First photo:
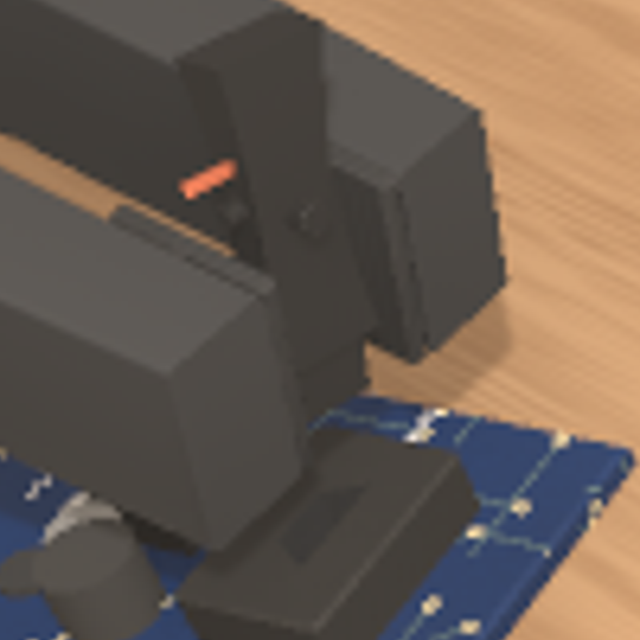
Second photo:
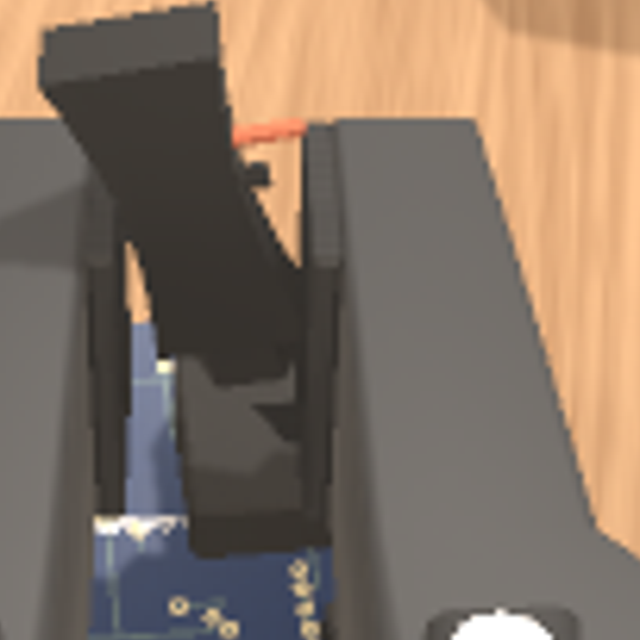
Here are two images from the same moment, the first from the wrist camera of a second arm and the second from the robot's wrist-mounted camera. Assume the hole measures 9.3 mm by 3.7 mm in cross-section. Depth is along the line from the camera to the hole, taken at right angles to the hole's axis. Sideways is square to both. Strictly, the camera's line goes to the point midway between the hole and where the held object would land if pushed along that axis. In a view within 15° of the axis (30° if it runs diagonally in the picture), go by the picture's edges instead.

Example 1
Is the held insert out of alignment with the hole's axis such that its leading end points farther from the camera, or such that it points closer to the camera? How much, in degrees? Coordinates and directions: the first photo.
closer, 8°
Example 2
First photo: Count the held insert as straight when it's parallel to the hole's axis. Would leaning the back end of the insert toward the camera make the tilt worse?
No
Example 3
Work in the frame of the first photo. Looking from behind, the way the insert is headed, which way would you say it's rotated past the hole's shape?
Clockwise.
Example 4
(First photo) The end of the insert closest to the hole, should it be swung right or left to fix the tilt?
It should be swung right.
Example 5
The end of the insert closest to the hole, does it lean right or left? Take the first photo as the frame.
It leans left.
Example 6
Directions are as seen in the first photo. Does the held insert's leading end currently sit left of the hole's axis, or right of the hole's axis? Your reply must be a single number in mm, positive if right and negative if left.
4.1
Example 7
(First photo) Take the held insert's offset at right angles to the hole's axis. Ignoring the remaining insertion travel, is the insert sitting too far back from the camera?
Yes.
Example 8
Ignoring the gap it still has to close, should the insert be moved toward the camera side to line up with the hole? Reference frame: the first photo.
Yes
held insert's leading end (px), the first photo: (320, 405)
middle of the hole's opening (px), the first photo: (317, 521)
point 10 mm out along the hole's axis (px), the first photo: (272, 435)
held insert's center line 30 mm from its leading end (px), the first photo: (255, 67)
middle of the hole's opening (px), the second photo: (320, 420)
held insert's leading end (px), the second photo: (250, 367)
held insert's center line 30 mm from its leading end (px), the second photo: (138, 71)
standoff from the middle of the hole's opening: 7.8 mm
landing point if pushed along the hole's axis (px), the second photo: (245, 431)
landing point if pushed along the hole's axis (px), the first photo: (354, 472)
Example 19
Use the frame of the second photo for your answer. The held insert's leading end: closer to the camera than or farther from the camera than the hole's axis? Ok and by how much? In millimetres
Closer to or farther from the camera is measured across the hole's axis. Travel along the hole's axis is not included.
closer, 1.6 mm
